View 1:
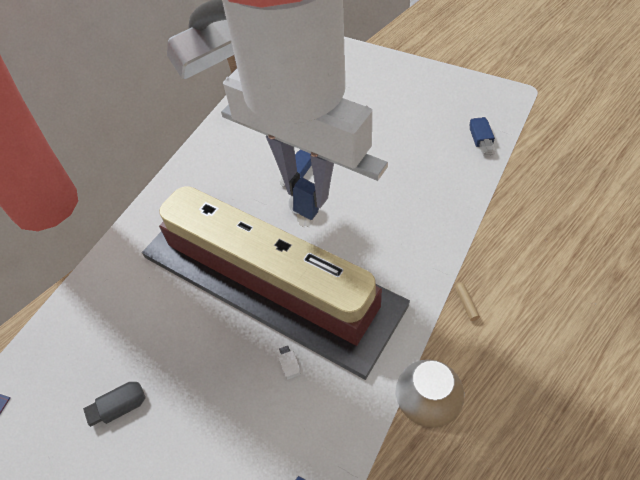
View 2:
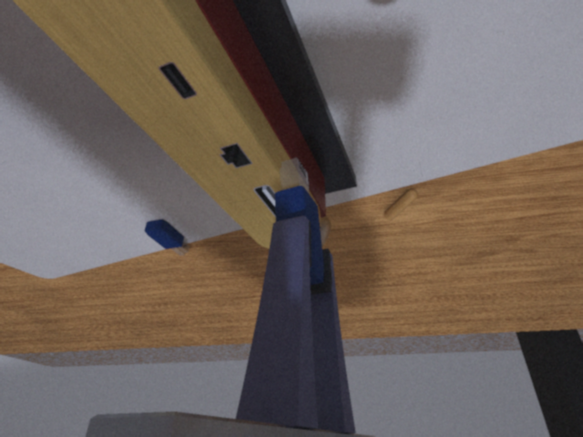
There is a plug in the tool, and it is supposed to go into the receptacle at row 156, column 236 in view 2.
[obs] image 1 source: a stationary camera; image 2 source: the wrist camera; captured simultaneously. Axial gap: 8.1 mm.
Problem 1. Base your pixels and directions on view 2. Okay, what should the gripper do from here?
Tilt the plug's back end 5.0 degrees to the left and 5.1 degrees toward the viewer, pivoting on its tip. Shift the plug 24.0 mm to the left and 5.7 mm away from the viewer. Then slide it straight in.
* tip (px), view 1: [305, 221]
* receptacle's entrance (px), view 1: [282, 245]
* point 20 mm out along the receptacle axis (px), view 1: [279, 230]
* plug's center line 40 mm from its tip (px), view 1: [306, 191]
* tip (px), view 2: [294, 167]
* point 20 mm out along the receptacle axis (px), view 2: [231, 193]
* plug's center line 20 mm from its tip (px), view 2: [297, 210]
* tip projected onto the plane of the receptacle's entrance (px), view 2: [294, 152]
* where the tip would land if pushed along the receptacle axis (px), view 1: [305, 227]

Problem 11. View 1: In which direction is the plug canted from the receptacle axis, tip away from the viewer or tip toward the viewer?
away
